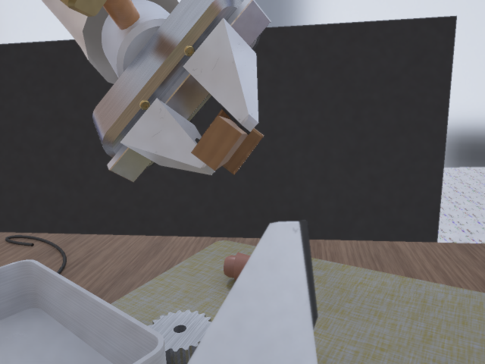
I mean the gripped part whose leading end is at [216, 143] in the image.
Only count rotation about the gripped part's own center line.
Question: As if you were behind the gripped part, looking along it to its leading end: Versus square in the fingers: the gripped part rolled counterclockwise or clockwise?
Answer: clockwise
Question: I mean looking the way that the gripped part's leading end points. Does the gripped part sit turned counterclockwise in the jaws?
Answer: no
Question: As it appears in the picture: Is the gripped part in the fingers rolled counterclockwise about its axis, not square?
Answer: yes
